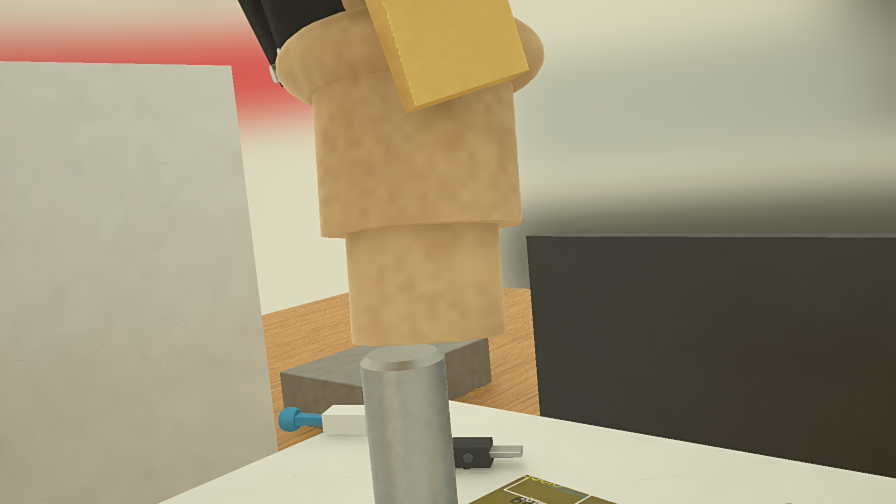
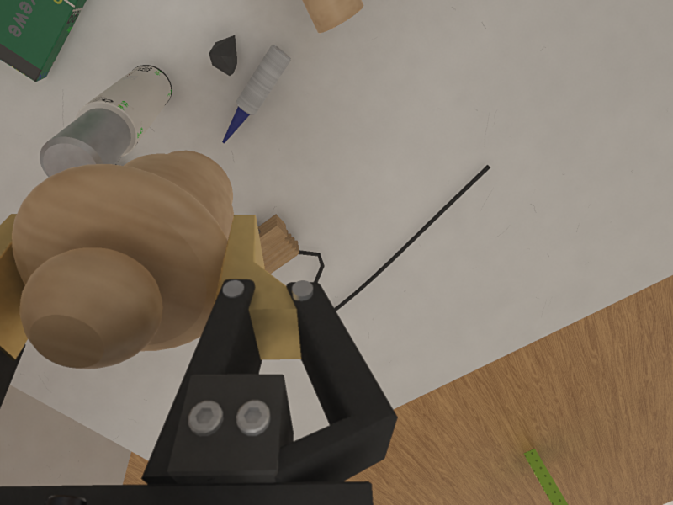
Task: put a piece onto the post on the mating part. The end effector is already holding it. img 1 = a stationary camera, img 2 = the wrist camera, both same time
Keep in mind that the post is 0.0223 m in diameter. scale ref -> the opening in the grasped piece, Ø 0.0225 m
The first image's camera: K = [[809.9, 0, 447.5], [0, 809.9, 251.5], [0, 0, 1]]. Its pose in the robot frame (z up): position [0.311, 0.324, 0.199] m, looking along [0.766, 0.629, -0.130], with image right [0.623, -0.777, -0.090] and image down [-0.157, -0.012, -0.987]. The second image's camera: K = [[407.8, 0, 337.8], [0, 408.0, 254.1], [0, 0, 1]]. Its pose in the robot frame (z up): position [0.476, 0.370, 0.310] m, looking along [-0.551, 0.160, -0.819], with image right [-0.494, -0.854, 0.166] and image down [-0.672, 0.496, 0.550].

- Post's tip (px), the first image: (401, 352)
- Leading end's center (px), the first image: (429, 337)
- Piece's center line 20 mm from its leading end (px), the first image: (422, 240)
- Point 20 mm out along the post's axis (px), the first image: (394, 277)
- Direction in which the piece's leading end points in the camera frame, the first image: [0.07, 1.00, -0.03]
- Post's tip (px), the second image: (70, 167)
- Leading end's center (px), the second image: (191, 191)
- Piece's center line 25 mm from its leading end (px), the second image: (169, 218)
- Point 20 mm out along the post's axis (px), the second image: (49, 188)
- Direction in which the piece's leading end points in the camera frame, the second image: [-0.02, -0.49, 0.87]
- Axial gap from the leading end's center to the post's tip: 13.9 mm
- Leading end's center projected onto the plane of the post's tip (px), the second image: (195, 176)
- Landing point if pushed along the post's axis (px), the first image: (435, 402)

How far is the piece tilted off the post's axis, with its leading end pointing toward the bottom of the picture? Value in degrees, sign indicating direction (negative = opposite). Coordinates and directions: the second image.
+4

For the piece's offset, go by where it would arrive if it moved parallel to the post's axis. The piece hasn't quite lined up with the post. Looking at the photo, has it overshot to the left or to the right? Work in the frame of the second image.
It has overshot to the right.

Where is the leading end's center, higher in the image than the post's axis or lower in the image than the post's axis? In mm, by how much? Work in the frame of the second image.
7.3 mm lower
